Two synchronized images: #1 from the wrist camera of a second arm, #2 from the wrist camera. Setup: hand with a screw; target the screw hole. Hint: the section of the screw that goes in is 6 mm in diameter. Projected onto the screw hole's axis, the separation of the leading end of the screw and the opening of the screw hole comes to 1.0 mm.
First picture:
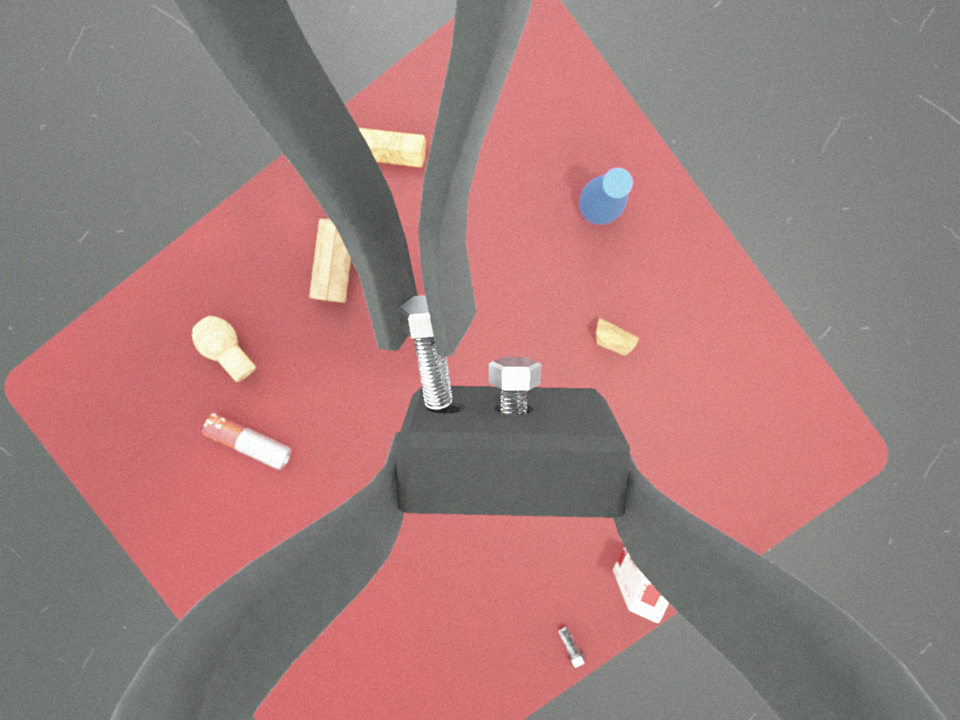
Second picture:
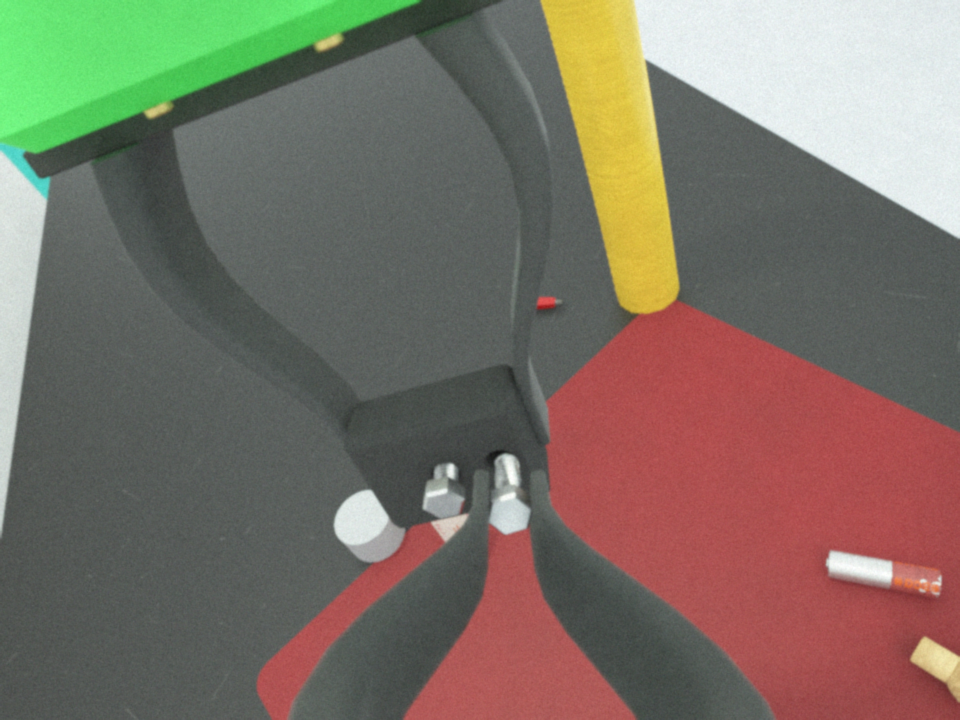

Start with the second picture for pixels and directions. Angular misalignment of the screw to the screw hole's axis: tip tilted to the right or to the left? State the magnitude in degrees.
Left, 1°
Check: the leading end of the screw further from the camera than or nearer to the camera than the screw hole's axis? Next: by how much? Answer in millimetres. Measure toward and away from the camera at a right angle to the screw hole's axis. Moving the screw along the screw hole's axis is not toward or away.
0.0 mm
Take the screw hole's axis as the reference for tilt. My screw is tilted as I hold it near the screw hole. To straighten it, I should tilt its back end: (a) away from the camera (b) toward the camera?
a
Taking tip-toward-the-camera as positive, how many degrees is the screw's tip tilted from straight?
-17 degrees
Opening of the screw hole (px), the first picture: [445, 407]
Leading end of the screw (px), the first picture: [438, 402]
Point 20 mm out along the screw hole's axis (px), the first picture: [446, 314]
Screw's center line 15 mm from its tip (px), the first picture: [429, 340]
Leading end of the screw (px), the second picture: [506, 464]
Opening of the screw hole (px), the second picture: [500, 461]
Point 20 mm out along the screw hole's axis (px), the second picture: [500, 525]
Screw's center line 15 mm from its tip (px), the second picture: [508, 496]
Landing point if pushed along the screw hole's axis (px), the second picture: [506, 461]
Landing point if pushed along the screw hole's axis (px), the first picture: [438, 406]
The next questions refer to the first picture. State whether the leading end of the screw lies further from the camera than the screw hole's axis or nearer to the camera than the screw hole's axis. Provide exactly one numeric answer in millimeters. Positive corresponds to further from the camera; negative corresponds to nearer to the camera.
0.6
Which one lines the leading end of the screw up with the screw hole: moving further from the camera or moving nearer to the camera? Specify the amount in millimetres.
Nearer, 0.6 mm
